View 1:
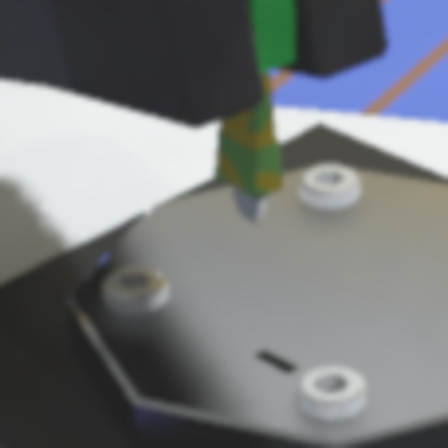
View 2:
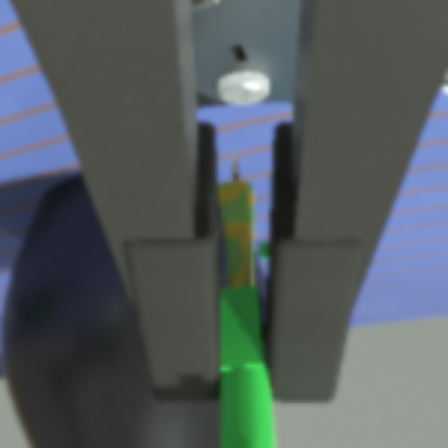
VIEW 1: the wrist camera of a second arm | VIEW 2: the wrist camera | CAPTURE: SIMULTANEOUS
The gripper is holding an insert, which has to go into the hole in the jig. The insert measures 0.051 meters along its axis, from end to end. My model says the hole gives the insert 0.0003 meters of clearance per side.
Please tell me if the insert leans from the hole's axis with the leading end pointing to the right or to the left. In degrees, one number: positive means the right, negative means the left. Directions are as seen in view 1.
0

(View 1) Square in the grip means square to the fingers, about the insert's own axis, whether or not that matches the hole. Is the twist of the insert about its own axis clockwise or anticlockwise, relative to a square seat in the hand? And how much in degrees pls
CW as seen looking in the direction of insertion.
Can't tell exactly from this view: probably between 12 deg clockwise and 21 deg anticlockwise. A closer look or another angle would help.

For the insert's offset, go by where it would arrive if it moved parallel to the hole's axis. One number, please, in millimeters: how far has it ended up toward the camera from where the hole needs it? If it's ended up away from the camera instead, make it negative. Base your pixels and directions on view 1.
-2.0 mm

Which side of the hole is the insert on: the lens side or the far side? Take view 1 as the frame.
the far side

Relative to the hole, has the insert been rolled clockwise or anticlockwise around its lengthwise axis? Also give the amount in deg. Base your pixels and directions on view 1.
Hard to tell from this view: probably between 11 deg clockwise and 22 deg anticlockwise. I'd look again from closer, or from another side.

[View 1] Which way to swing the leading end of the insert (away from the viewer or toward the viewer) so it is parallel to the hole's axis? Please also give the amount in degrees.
1 deg toward
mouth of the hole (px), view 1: (276, 361)
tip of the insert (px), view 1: (248, 218)
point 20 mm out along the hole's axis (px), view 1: (274, 192)
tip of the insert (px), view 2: (235, 156)
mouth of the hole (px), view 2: (238, 54)
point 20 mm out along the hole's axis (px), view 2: (246, 193)
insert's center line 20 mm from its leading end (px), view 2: (242, 311)
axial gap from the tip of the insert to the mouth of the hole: 0.0160 m
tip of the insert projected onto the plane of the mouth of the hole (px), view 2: (230, 44)
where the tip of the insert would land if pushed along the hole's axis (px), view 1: (251, 351)
